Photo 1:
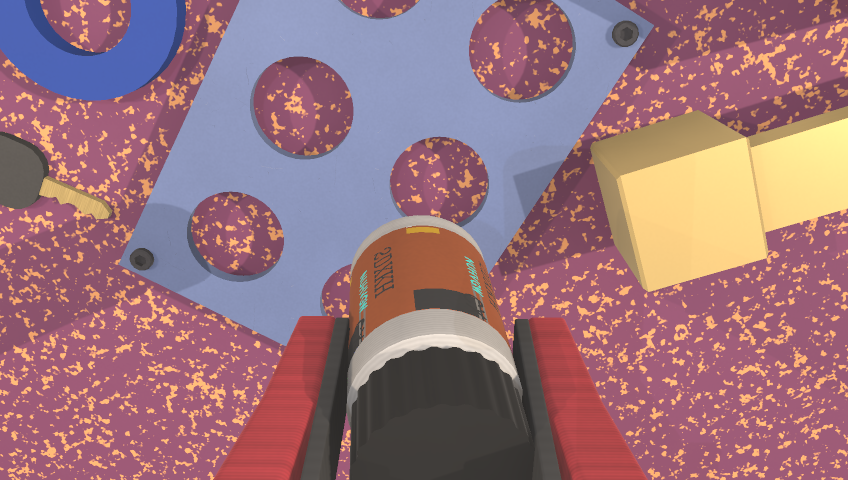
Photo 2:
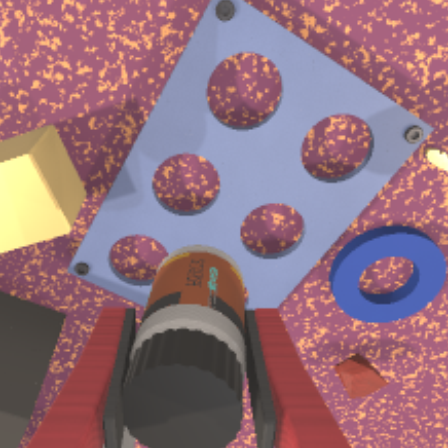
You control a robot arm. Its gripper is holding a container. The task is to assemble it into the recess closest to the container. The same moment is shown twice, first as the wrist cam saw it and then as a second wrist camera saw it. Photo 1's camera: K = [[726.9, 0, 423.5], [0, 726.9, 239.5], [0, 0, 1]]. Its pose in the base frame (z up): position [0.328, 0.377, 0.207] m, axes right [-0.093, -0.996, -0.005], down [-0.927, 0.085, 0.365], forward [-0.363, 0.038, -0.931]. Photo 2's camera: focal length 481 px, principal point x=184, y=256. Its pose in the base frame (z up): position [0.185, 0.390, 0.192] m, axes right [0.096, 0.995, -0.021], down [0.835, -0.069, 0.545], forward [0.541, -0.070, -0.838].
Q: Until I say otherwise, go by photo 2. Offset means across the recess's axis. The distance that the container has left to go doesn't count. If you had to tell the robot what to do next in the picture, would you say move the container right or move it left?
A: I'd say move it left.
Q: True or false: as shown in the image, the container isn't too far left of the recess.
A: True
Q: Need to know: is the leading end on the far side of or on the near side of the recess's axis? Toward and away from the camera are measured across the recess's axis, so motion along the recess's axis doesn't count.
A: Far side
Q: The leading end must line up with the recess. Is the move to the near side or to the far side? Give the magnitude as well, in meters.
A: 0.002 m to the near side
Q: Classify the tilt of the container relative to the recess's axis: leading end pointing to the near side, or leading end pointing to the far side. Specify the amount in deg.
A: 6.6° to the far side
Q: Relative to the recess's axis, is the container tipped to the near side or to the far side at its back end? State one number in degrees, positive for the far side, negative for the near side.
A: -6.6
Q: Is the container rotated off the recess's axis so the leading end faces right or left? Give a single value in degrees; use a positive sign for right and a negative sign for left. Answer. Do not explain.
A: 4.6
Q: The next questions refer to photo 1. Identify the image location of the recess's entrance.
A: x=439, y=185
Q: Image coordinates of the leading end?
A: x=417, y=270
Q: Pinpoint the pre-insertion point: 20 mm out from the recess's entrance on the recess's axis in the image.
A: x=440, y=208
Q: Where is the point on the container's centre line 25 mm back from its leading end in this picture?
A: x=427, y=345
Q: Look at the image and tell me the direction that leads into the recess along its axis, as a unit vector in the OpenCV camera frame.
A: [0.00, -0.36, 0.93]
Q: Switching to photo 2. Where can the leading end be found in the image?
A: x=199, y=281
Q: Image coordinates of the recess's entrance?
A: x=186, y=186
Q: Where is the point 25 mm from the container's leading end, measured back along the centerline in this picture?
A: x=192, y=329
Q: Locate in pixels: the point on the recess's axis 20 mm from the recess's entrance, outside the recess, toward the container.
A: x=185, y=208
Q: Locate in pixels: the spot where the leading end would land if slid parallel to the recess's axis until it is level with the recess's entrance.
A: x=199, y=190
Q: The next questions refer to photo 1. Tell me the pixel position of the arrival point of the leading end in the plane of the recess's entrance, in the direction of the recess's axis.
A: x=420, y=178
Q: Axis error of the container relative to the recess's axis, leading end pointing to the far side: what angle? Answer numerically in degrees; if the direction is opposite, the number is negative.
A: -6.7
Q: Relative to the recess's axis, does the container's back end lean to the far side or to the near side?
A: Far side
